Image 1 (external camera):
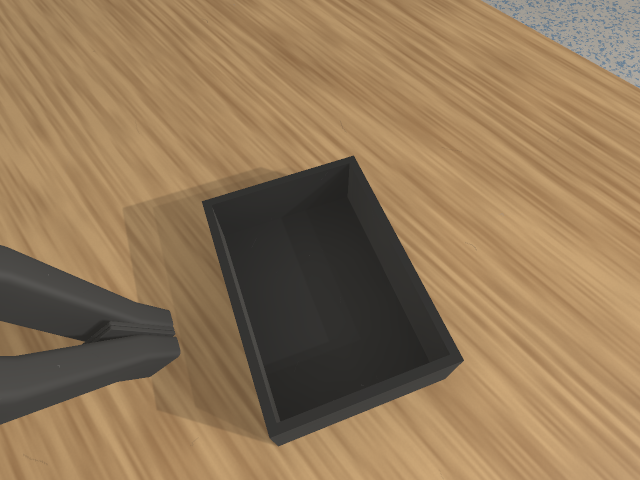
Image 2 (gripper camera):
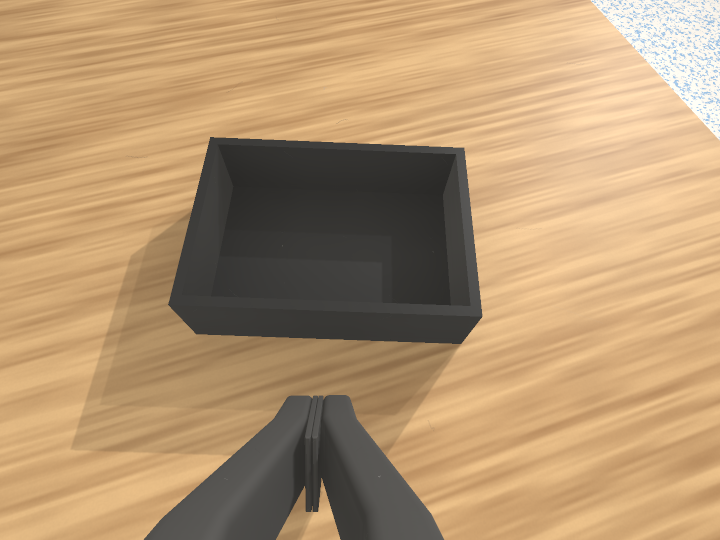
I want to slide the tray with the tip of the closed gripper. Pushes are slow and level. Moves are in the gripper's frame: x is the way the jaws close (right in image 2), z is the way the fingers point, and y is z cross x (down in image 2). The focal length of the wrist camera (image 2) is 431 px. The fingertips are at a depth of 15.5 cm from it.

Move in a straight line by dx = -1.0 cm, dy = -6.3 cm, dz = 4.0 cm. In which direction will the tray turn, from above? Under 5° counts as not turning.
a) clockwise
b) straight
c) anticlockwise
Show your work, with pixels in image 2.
The push goes from (318, 425) to (300, 245).
In image 2, it goes mostly up.
The center of mass is at (333, 244).
The push's line passes left of the center of mass.
Pushing up, left of the center of mass, turns it clockwise.
Answer: a
